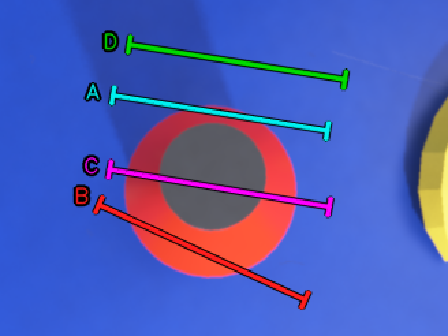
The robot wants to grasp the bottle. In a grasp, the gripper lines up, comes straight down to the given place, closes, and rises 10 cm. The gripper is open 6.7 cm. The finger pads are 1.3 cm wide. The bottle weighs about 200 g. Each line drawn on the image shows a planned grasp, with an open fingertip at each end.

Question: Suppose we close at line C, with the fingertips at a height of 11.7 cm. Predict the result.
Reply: It's held firmly, and lifts cleanly.
